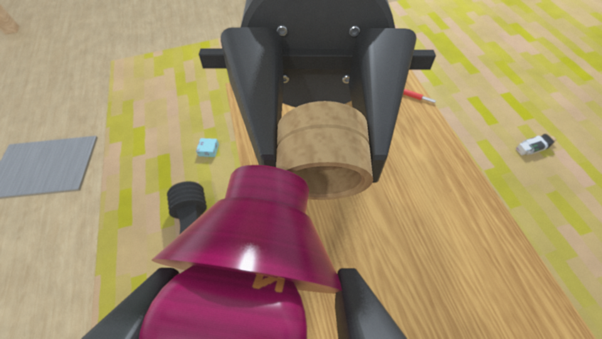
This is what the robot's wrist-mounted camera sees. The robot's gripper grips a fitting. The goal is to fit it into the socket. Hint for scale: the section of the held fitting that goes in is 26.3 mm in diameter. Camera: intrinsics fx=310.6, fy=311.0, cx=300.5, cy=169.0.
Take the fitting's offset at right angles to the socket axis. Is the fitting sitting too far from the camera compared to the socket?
No
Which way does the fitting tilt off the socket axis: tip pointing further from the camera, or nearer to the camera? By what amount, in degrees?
Nearer, 1.5°
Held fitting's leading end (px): (270, 181)
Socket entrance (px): (323, 183)
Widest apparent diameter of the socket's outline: 76 px
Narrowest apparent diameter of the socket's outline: 29 px
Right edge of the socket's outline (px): (361, 183)
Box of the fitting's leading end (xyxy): [233, 164, 307, 194]
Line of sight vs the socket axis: 67.5°
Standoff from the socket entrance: 2 mm
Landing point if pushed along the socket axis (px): (270, 175)
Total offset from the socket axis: 19 mm
